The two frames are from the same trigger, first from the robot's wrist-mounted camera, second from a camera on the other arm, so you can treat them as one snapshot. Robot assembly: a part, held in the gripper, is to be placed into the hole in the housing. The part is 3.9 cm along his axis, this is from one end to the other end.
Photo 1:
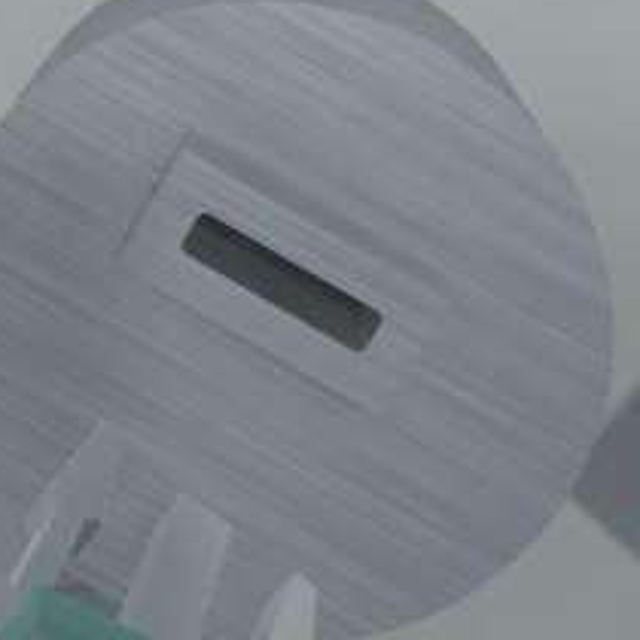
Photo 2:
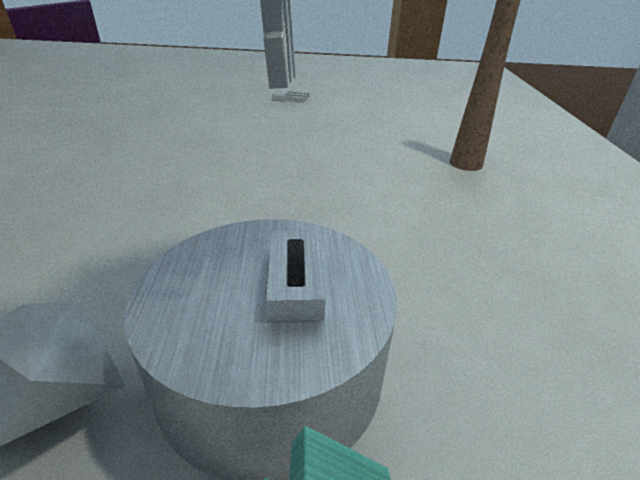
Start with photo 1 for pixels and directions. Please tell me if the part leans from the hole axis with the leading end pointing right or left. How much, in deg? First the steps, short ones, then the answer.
Leading end at (193, 525)
10 mm back along its center line: (168, 595)
If it were straight, that would be at (185, 597)
The difference has a component of 17.3 px left
At about 12.88 px/mm, that's 17.3 / 12.88 = 1.3 mm
Its back end leans asin(1.3 / 10) = 7° that way, so its leading end points right
So: Right, 7°
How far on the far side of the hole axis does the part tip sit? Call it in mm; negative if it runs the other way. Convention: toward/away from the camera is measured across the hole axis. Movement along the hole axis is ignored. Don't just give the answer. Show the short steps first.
Photo 1: leading end at (193, 525), hole at (281, 282)
Photo 2: leading end at (283, 82), hole at (295, 261)
Let g be the gap along the axis, d the offset away from photo 1's camera, and s the offset to the right in photo 1
s ≈ -7.5 mm
In photo 1 it looks 20.1 mm out along the axis: 0.38 g + 0.92 d + 0.05 s = 20.1
In photo 2 it looks 48.0 mm out along the axis: 0.79 g - 0.28 d - 0.55 s = 48.0
Solving: g = 55.3 mm, d = -0.6 mm
So: -0.6
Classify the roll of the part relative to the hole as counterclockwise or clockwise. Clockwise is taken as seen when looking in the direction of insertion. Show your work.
Across its leading end, its midline runs from (87, 442) to (302, 610)
Matched to the hole, that would run from (82, 450) to (308, 602)
So it's rolled about 5° clockwise
So: Clockwise
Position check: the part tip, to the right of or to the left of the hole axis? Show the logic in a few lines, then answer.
Leading end at (193, 525), hole at (281, 282)
Gap along the axis ≈ 55.4 mm
Pushed straight in, it lands at (221, 273)
Its miss has a component of 60.6 px left
Scale that way ≈ 8.13 px/mm
Offset = 60.6 / 8.13 = 7.5 mm
So: Left
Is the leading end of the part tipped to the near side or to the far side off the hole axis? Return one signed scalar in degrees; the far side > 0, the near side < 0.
-1
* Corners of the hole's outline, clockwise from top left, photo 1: (201, 209), (386, 315), (361, 355), (177, 249)
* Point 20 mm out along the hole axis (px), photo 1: (281, 353)
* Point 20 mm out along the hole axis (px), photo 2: (295, 209)
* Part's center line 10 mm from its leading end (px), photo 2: (280, 41)
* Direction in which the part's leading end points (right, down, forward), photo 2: [0.05, 0.88, 0.47]
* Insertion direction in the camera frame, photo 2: [-0.03, 0.82, 0.57]
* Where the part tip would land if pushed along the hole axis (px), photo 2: (287, 249)
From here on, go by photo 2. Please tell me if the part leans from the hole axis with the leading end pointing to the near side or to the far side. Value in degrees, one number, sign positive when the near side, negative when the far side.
7
